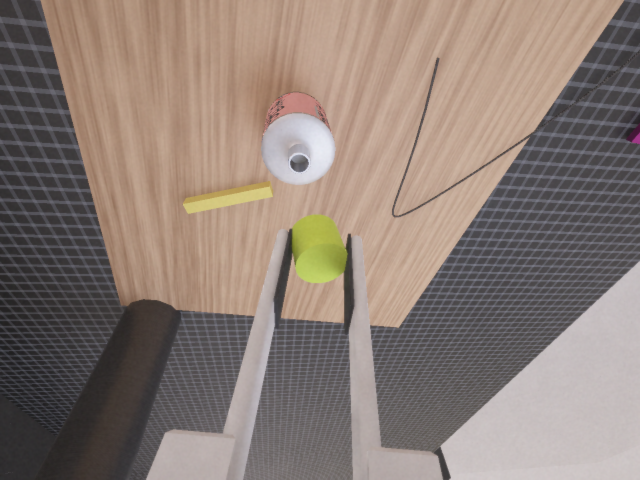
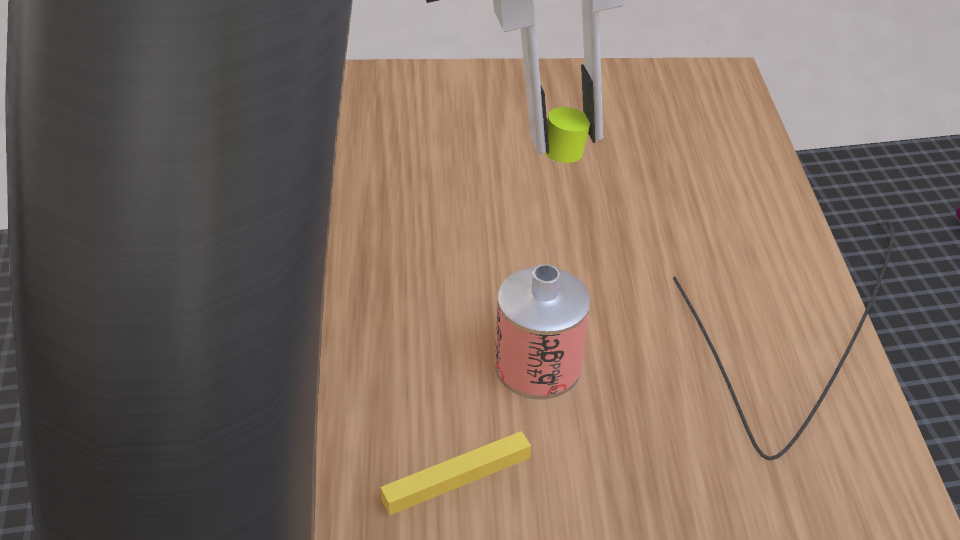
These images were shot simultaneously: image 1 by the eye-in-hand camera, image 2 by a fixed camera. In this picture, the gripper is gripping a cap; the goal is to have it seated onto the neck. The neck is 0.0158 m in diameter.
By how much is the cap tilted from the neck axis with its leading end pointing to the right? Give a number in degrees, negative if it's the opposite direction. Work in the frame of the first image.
-6
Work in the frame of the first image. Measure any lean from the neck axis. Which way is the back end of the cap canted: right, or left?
It's canted right.
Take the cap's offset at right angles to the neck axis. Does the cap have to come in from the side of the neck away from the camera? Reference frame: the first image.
No
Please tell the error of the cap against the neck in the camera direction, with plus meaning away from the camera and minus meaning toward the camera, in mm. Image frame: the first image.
-3.9 mm
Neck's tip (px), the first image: [299, 163]
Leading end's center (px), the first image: [313, 234]
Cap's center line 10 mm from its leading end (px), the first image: [317, 248]
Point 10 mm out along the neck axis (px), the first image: [299, 170]
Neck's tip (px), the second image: [546, 273]
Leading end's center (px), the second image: [562, 150]
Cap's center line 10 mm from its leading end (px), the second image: [565, 135]
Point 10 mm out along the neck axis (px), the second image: [547, 260]
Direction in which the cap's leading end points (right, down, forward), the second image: [-0.13, 0.74, 0.66]
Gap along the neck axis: 83.3 mm
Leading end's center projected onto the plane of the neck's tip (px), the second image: [551, 267]
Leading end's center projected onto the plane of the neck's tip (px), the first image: [305, 157]
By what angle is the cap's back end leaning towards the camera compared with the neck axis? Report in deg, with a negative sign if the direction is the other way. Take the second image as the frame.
-2
